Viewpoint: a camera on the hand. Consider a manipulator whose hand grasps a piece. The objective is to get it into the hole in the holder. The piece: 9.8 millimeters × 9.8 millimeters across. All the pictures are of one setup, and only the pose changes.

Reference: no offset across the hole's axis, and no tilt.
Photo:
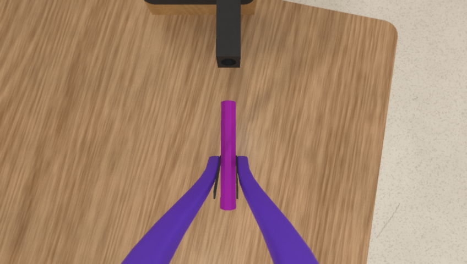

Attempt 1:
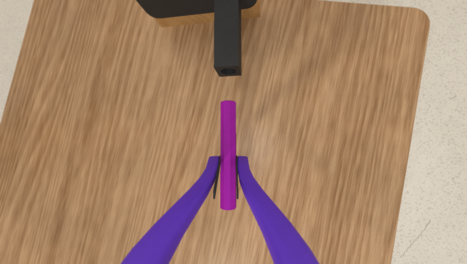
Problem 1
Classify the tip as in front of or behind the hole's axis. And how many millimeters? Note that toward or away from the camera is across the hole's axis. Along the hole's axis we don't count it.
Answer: 0.0 mm

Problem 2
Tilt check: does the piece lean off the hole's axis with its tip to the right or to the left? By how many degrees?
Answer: 0 degrees

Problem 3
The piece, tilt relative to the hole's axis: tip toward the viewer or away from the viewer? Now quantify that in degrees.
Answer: 0 degrees

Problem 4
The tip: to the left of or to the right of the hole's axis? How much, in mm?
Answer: 0.0 mm
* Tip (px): (228, 102)
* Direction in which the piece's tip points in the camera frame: [0.00, -1.00, 0.08]

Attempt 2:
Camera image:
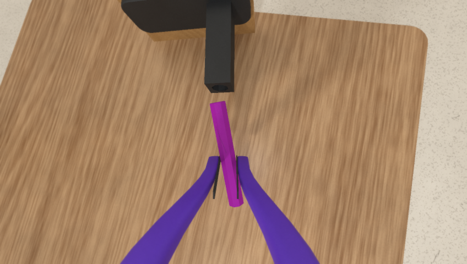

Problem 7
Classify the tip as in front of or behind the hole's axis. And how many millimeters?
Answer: In front, 2.3 mm

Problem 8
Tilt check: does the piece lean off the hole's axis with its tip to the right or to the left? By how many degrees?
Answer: Left, 12 degrees

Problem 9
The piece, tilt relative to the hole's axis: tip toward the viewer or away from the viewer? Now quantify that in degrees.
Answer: Toward, 17 degrees

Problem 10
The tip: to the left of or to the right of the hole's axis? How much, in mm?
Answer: Left, 1.5 mm
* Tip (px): (217, 102)
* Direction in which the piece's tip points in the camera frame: [-0.17, -0.97, -0.16]

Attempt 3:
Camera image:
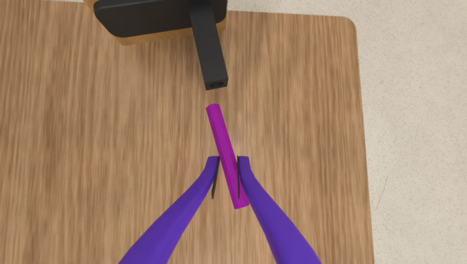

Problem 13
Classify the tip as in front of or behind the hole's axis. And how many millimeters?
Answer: Behind, 0.6 mm

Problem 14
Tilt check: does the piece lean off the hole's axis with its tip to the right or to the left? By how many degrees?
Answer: Left, 4 degrees

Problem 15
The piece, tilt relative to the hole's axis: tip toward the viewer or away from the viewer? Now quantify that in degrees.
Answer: Away, 10 degrees

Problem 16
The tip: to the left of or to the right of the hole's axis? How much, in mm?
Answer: Left, 6.2 mm
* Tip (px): (212, 106)
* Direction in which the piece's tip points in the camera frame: [-0.29, -0.92, 0.25]

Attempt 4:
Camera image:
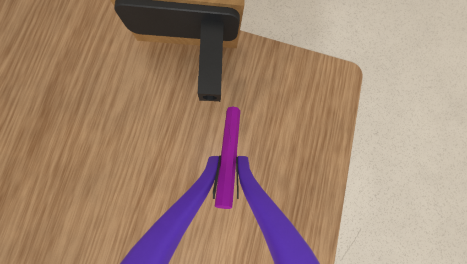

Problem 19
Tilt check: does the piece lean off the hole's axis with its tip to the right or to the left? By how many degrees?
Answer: Right, 5 degrees

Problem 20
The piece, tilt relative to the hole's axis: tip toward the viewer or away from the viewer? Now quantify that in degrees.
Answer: Away, 21 degrees

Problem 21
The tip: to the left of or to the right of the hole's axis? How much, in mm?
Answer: Right, 18.0 mm
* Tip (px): (233, 110)
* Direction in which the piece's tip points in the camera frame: [0.08, -0.88, 0.47]

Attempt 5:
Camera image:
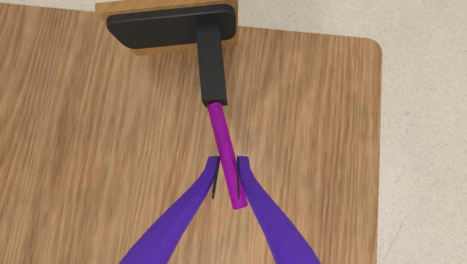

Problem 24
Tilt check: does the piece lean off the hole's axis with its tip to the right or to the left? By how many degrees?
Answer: Left, 9 degrees

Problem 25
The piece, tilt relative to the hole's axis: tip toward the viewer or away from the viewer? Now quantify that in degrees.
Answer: Away, 2 degrees

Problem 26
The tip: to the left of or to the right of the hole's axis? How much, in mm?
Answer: Left, 0.9 mm
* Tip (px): (214, 104)
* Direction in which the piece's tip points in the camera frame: [-0.26, -0.96, 0.14]

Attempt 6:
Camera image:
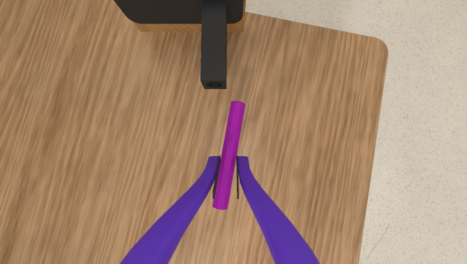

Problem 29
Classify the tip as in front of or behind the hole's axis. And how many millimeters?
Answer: In front, 0.9 mm

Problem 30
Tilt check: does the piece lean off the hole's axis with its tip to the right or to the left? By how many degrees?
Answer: Right, 10 degrees

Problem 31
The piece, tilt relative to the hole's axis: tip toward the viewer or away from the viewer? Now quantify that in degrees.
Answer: Toward, 1 degree

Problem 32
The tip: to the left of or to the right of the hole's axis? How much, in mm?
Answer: Right, 16.3 mm
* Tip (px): (238, 103)
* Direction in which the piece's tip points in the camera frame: [0.17, -0.98, 0.09]

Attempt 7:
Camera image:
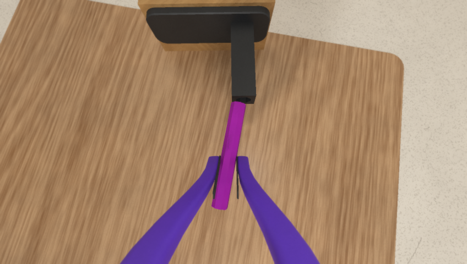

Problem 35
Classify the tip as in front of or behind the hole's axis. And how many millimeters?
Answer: In front, 2.5 mm

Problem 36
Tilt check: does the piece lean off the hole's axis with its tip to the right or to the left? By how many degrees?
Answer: Right, 11 degrees

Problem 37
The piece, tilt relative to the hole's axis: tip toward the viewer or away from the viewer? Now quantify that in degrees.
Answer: Toward, 1 degree

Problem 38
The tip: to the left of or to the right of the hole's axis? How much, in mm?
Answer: Left, 3.3 mm
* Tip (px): (238, 103)
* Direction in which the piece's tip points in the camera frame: [0.18, -0.97, 0.15]
